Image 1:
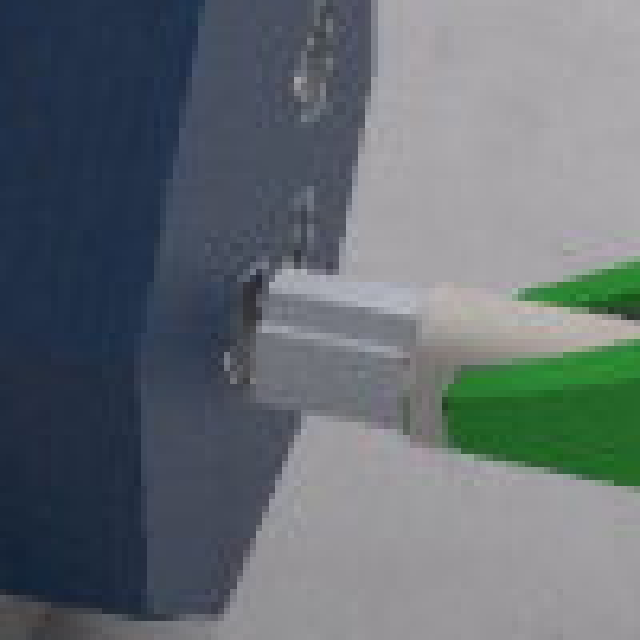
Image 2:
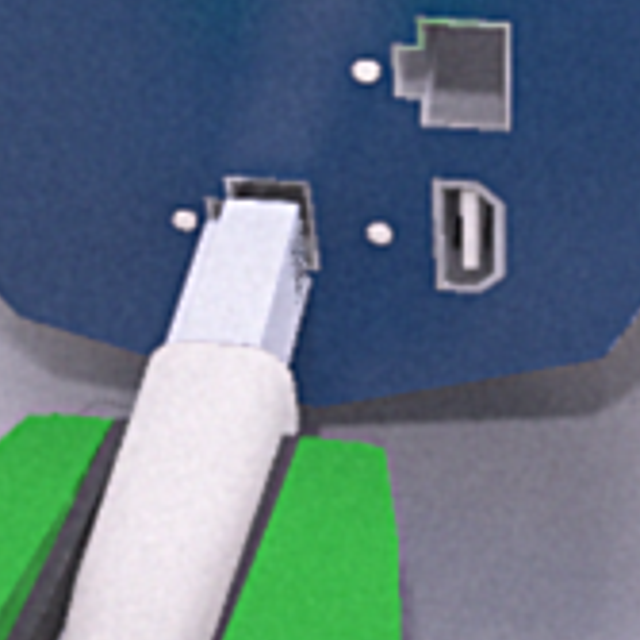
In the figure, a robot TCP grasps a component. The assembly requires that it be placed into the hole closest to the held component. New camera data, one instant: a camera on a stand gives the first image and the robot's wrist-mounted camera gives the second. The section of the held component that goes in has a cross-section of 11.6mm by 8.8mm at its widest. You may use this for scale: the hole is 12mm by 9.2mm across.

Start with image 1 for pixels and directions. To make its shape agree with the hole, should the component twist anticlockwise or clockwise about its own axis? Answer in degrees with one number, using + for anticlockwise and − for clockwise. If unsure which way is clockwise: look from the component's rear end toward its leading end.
0

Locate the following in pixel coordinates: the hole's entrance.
x=248, y=330

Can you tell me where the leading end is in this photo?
x=266, y=333

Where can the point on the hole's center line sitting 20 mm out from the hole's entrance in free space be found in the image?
x=453, y=368

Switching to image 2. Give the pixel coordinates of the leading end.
x=269, y=240

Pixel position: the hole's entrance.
x=273, y=224

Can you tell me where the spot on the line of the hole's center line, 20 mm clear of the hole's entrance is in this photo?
x=217, y=422

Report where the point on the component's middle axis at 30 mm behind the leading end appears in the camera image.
x=176, y=567

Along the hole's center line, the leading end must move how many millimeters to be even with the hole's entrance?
1.8 mm

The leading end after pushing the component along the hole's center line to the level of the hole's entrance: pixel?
x=273, y=224

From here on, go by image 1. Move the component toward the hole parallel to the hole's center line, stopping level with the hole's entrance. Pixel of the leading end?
x=248, y=330
